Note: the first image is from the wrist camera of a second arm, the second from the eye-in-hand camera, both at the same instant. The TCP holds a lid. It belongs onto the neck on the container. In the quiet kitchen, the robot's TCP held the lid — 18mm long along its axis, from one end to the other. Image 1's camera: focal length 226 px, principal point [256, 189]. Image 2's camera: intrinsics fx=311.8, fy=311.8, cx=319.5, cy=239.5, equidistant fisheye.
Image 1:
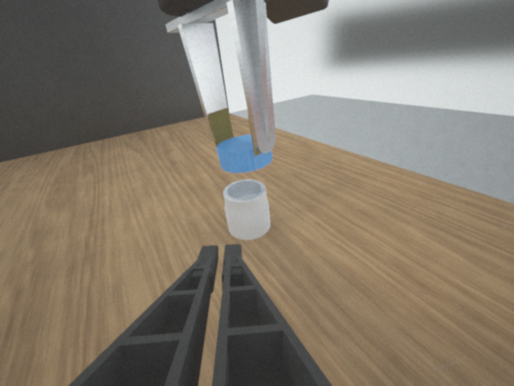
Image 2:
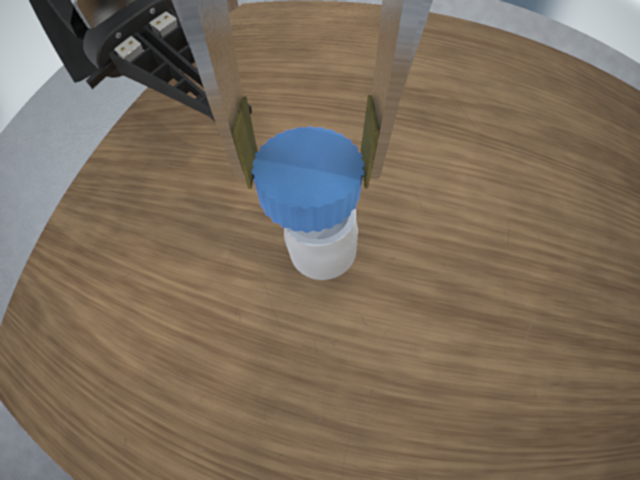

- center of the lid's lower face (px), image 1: [246, 161]
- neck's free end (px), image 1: [244, 189]
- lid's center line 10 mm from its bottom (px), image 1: [244, 151]
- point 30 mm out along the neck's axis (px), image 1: [240, 160]
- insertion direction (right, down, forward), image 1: [0.09, 0.85, 0.51]
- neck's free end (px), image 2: [318, 212]
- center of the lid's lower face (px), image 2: [308, 188]
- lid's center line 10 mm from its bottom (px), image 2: [308, 174]
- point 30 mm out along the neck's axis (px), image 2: [313, 176]
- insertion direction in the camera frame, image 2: [0.06, 0.48, 0.88]
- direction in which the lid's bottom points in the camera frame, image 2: [0.00, 0.49, 0.87]
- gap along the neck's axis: 27 mm
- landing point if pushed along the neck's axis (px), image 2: [313, 220]
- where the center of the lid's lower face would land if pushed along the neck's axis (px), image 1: [249, 187]

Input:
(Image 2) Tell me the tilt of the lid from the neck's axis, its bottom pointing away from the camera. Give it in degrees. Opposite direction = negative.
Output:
0

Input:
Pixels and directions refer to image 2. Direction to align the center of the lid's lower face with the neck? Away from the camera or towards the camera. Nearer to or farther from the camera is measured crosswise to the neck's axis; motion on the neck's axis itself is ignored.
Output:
away

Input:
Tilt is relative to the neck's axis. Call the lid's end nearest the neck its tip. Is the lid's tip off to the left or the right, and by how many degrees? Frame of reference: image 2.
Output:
The left, 4°

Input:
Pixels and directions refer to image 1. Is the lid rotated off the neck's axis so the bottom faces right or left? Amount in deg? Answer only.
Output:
3 degrees right

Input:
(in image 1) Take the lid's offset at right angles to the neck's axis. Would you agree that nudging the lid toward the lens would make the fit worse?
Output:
No
